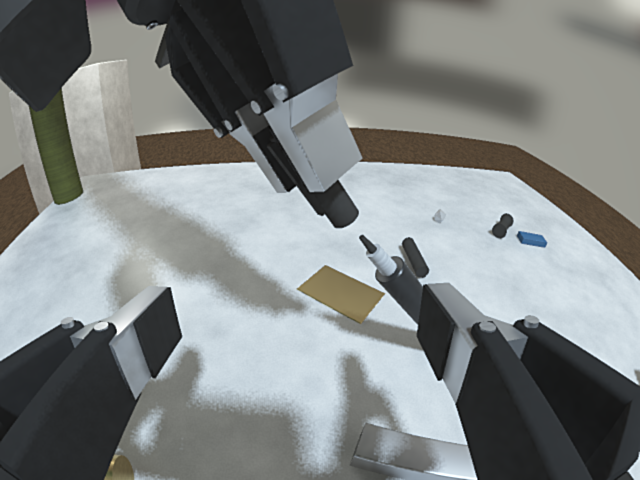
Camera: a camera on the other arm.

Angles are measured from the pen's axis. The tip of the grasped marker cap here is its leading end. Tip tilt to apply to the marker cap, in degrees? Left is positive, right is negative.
-6°
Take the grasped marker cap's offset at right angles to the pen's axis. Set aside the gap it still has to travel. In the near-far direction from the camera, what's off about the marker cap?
It's too far from the camera.
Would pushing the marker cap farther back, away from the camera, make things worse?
Yes
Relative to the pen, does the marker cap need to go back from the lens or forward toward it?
Forward toward the lens, 1.5 mm.
